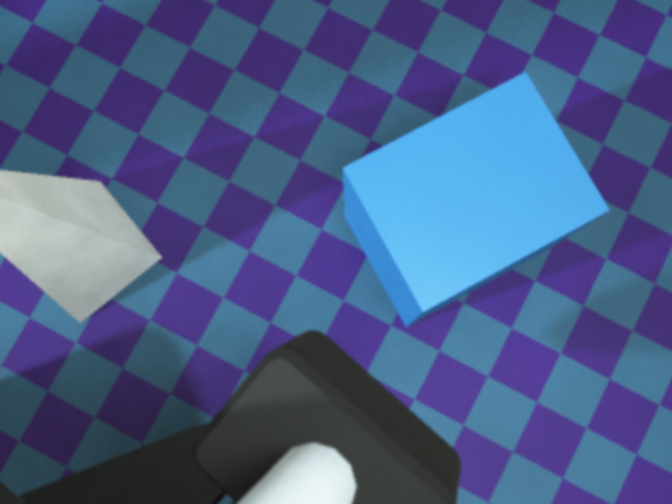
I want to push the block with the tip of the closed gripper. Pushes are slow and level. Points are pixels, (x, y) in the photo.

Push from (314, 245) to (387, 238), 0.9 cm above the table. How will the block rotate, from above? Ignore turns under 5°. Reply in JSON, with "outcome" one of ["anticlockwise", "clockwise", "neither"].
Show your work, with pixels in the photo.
In the photo, it goes mostly right.
The center of mass is at (459, 213). Projected to the push's height, it's at (449, 228).
The push's line passes through the center of mass.
Pushing right, through the center of mass, slides it with almost no turn.
Answer: {"outcome": "neither"}
